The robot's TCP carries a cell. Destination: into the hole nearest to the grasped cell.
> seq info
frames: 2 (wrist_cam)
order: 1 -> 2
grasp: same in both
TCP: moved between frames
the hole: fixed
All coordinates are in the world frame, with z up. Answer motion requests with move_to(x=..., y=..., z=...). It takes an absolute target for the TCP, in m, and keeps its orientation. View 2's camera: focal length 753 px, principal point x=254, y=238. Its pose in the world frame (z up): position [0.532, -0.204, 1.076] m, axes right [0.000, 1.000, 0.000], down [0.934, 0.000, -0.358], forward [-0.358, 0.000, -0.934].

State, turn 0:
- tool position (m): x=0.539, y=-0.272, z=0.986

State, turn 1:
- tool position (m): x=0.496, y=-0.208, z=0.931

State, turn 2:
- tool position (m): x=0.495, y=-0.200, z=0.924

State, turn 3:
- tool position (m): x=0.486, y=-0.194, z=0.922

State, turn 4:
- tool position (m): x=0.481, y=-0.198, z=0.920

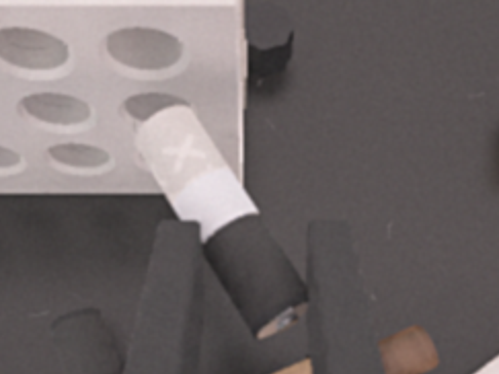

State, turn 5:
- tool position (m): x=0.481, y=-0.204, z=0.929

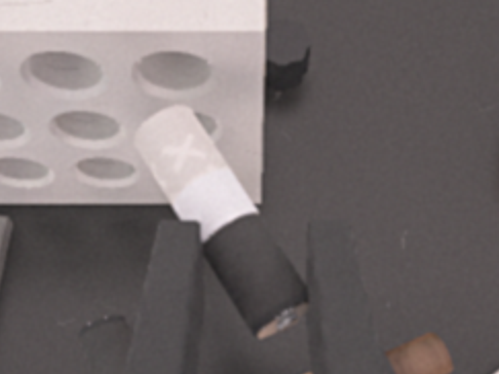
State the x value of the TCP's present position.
0.481 m

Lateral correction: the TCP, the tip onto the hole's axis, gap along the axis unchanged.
move_to(x=0.481, y=-0.202, z=0.927)
